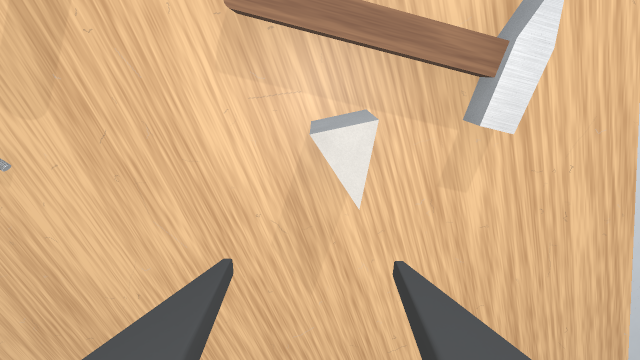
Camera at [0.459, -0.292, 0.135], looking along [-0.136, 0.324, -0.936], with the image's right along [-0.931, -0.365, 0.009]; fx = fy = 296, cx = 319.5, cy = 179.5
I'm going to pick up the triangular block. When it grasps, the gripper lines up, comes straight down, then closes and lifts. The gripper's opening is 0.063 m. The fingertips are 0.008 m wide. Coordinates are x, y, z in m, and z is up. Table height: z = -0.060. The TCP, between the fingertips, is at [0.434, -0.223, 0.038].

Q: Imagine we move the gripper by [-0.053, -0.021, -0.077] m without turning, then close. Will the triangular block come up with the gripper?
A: No.
